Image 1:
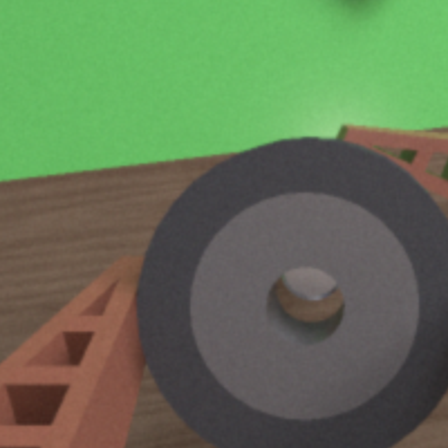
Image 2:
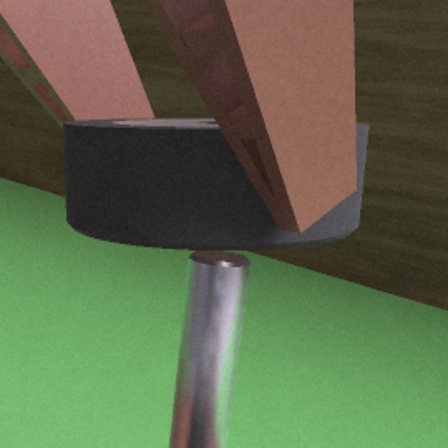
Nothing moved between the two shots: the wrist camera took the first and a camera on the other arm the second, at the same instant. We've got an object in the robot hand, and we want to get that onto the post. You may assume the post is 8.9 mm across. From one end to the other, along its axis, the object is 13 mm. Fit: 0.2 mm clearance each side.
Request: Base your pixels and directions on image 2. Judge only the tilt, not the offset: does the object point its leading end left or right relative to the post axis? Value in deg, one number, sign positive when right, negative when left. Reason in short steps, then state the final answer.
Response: Leading end at (210, 224)
10 mm back along its center line: (212, 148)
If it were straight, that would be at (218, 148)
The difference has a component of 6.0 px left
At about 7.52 px/mm, that's 6.0 / 7.52 = 0.8 mm
Its back end leans asin(0.8 / 10) = 5° that way, so its leading end points right
So: 5
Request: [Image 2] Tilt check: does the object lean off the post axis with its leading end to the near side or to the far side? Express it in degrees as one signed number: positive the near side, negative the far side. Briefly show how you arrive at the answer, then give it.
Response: If it were straight, the object would be seen about 81° from end-on
It's seen about 81° from end-on
Its back end leans 81 - 81 = 0°
So: 0
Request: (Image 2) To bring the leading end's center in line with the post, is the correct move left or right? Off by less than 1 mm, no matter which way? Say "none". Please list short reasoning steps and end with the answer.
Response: Leading end at (210, 224), post at (220, 255)
Gap along the axis ≈ 4.3 mm
Pushed straight on, it lands at (206, 255)
Its miss has a component of 13.2 px left
Scale that way ≈ 7.13 px/mm
Offset = 13.2 / 7.13 = 1.9 mm
So: Right
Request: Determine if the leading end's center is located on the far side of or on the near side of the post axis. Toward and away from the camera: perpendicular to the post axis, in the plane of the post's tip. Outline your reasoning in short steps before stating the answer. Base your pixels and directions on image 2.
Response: Leading end at (210, 224), post at (220, 255)
Gap along the axis ≈ 4.3 mm
Pushed straight on, it lands at (206, 255)
Its miss has a component of 1.4 px to the near side
Scale that way ≈ 1.4 px/mm
Offset = 1.4 / 1.4 = 1.0 mm
So: Near side
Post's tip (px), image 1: (312, 267)
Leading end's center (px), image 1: (311, 286)
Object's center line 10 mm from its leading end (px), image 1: (306, 301)
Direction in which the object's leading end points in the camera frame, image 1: [-0.04, -0.03, 1.00]
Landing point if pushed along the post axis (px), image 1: (312, 283)
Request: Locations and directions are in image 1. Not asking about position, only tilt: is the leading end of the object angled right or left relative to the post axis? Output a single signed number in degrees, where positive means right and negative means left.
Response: 2
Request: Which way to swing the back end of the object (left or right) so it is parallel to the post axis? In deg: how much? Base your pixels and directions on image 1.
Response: 2° right
